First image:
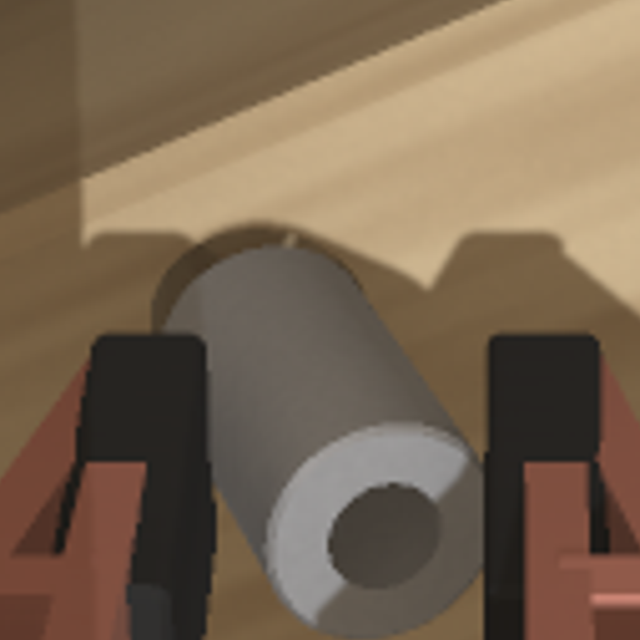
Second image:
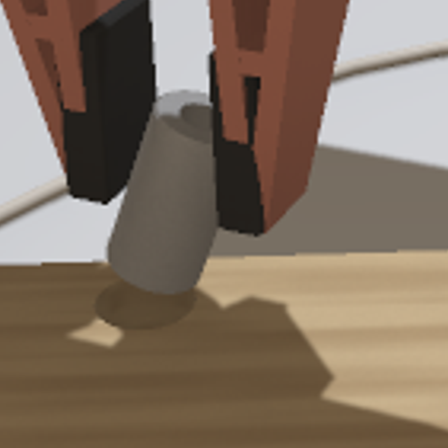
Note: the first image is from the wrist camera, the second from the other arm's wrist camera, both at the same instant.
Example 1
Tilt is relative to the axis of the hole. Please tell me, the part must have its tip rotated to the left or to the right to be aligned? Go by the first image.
To the right.
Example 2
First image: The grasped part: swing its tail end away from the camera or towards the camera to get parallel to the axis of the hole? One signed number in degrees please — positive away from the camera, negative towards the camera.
8
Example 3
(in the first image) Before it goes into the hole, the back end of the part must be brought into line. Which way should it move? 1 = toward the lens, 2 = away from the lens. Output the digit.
2
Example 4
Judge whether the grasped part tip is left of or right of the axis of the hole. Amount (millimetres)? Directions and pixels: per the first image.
Right, 0.4 mm
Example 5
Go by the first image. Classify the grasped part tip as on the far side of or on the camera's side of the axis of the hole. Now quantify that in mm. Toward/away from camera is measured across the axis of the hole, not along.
Camera's side, 1.9 mm
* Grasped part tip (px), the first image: x=266, y=347
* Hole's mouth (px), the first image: x=261, y=325
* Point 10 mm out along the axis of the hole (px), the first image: x=250, y=416
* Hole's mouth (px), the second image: x=145, y=301
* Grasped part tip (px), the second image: x=153, y=262
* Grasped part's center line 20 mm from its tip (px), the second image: x=196, y=139
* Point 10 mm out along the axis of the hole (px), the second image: x=140, y=237
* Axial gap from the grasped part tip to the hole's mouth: 5.3 mm
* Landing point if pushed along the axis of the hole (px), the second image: x=156, y=296
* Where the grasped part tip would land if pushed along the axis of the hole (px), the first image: x=271, y=300
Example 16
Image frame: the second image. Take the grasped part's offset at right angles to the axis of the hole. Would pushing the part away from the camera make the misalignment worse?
Yes
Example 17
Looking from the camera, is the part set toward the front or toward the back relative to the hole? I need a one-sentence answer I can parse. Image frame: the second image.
It is set toward the back.
